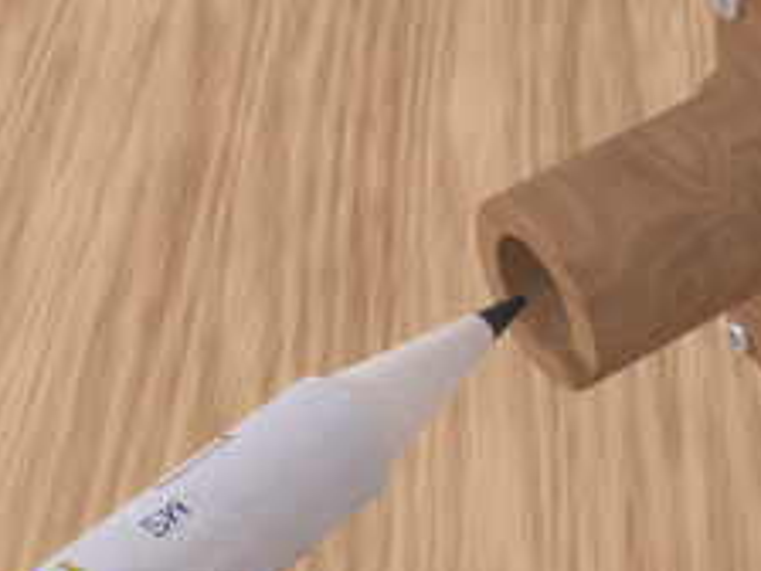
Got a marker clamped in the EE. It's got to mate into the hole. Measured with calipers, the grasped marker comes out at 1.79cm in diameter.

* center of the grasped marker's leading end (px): [522, 299]
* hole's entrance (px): [533, 295]
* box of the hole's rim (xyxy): [496, 234, 571, 355]
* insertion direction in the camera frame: [0.82, -0.39, 0.42]
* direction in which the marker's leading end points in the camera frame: [0.63, -0.42, 0.66]
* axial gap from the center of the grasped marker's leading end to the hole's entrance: 1.9 mm
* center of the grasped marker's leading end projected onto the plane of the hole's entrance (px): [533, 293]

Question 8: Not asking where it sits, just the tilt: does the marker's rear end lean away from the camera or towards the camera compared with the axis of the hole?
towards

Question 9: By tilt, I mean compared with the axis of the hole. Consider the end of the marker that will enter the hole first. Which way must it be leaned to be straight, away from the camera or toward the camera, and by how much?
Toward the camera, 16°

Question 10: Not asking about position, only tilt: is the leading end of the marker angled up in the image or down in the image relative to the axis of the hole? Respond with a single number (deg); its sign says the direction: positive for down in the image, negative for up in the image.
-8

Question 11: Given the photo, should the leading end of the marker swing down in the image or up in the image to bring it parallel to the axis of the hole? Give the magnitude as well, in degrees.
8° down

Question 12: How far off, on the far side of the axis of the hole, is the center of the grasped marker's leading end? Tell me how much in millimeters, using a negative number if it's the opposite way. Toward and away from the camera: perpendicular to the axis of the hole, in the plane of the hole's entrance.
-0.2
